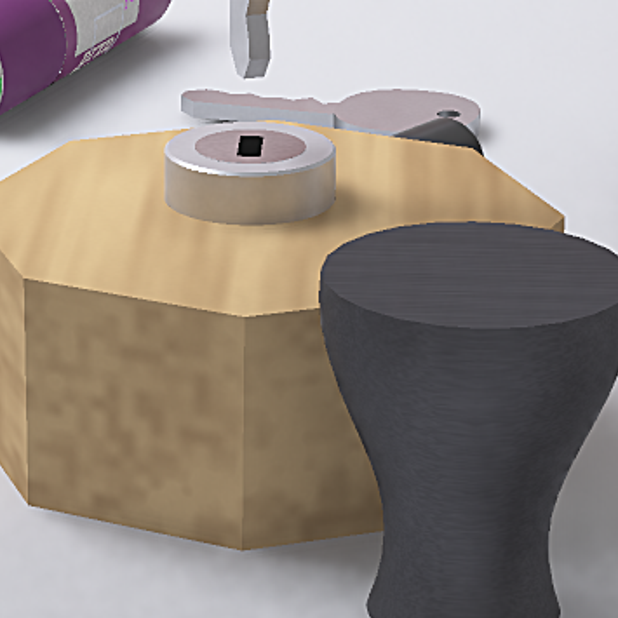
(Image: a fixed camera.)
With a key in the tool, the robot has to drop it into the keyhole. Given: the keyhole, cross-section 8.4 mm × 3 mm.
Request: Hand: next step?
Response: Roll the key 22 deg clockwise, as seen from its rear end. Then push it straight in.
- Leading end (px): (250, 75)
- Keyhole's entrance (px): (250, 146)
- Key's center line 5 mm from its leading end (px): (251, 36)
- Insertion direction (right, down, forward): [0.02, 0.92, 0.40]
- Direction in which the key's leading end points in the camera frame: [0.02, 0.92, 0.40]
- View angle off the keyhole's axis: 72 deg
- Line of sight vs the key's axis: 74 deg
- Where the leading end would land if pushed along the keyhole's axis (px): (249, 146)
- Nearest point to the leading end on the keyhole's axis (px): (251, 75)
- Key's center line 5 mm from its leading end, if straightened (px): (251, 36)
